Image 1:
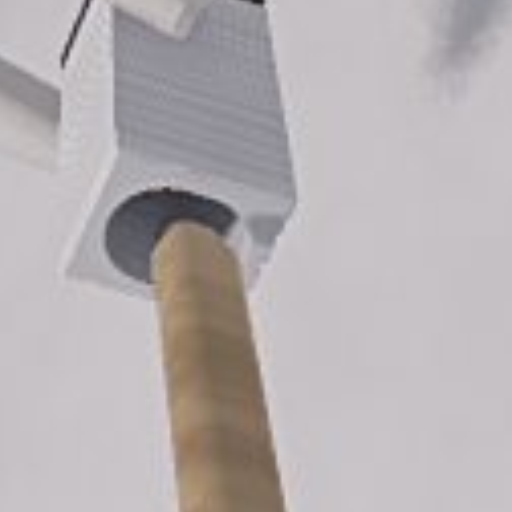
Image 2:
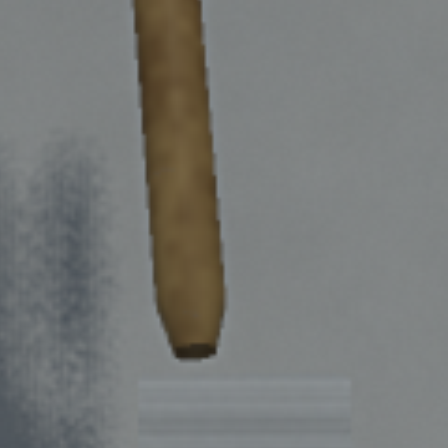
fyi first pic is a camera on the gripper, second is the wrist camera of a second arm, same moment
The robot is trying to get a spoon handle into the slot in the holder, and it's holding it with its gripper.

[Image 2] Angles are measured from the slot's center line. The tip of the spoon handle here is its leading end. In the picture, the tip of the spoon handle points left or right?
right
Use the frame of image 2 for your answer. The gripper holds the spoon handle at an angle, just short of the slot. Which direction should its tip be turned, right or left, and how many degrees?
Left, 4 degrees
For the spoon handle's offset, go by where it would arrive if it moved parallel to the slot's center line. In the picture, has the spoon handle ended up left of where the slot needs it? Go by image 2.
Yes
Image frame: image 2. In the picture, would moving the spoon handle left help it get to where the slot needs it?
No
